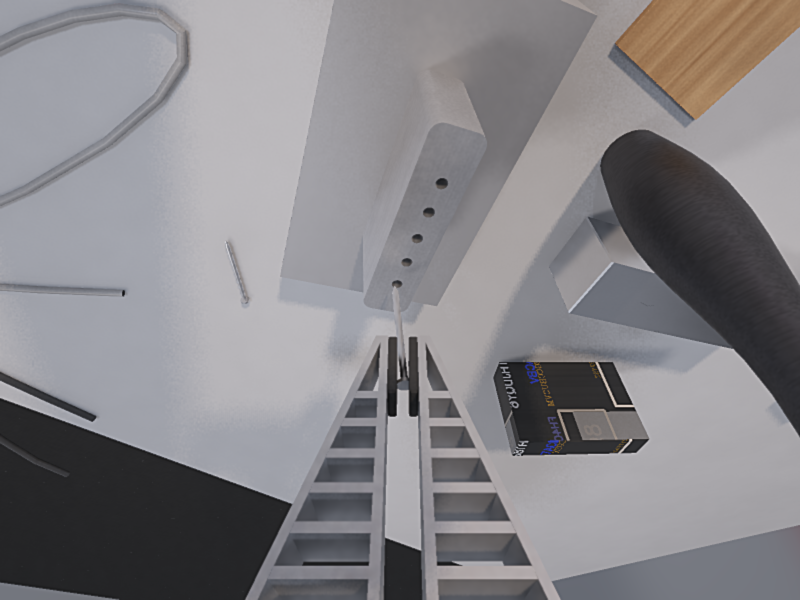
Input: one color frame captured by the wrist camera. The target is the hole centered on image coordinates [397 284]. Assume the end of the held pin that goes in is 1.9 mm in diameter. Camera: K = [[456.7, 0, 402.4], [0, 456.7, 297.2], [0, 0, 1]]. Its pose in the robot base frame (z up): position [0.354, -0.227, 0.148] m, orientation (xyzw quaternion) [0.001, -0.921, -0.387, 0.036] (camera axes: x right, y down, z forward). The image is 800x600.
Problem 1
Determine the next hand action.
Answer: Move the held pin 0.8 mm right and 3.8 mm farther from the camera. Then guide it straight in.
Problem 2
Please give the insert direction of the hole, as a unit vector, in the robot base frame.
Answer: [0.00, 0.00, -1.00]
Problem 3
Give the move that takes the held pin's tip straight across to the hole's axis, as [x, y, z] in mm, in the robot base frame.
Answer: [-1.1, 3.7, 0.0]
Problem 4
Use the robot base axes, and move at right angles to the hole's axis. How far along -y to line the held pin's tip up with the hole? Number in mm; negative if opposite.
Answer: -3.7
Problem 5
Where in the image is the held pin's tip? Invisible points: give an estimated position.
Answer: (394,286)
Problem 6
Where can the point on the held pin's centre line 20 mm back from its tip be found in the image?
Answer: (399,336)
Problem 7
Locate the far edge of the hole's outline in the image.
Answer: (397,287)
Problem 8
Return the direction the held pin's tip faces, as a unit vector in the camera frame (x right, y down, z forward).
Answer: [-0.08, -0.69, 0.72]
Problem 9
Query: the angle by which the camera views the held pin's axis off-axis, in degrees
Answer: 43
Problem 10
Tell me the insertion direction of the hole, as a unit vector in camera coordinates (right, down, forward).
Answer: [-0.07, -0.71, 0.70]
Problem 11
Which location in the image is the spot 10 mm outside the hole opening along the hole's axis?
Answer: (399,307)
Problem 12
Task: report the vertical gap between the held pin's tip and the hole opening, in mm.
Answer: 4.8
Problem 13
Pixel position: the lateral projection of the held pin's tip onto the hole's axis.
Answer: (397,294)
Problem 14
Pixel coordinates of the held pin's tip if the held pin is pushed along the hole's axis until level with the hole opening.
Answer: (393,275)
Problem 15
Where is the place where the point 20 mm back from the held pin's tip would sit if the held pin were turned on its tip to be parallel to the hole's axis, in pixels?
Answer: (398,338)
